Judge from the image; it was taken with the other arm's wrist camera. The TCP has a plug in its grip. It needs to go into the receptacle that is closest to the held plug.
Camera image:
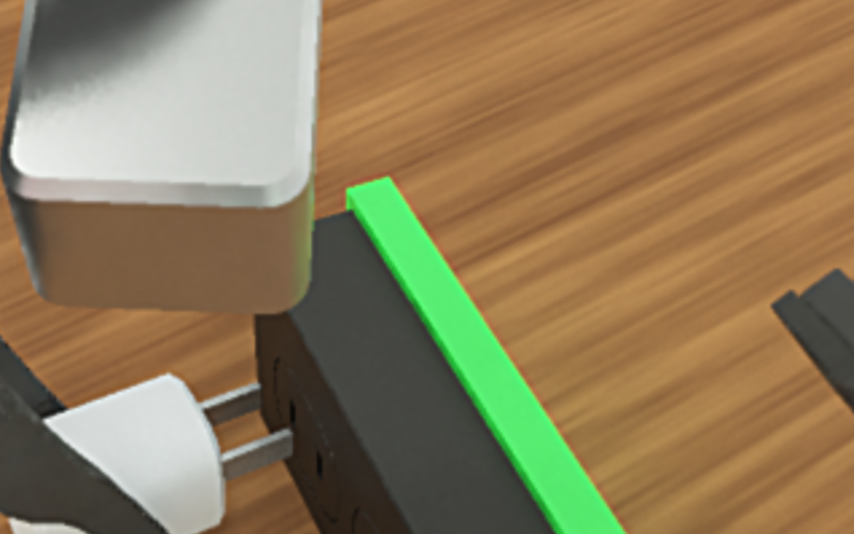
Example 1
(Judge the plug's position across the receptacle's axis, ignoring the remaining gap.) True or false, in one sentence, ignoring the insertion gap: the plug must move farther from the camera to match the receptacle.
False, it must not move farther from the camera.
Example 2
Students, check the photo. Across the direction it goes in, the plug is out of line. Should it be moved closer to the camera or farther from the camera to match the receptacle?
Closer
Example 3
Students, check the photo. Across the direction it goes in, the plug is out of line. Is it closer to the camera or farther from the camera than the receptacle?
Farther
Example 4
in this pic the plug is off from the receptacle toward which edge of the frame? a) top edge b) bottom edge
a
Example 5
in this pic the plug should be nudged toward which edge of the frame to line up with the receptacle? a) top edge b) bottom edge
b
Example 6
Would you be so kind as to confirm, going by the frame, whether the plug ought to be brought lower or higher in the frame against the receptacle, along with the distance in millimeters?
Lower, 6 mm
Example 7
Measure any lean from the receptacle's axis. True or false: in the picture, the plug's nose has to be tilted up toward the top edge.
False
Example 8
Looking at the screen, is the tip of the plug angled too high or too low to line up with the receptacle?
Too high
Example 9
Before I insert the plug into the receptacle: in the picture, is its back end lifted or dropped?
Dropped
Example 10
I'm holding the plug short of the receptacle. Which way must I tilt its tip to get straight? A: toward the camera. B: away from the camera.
A
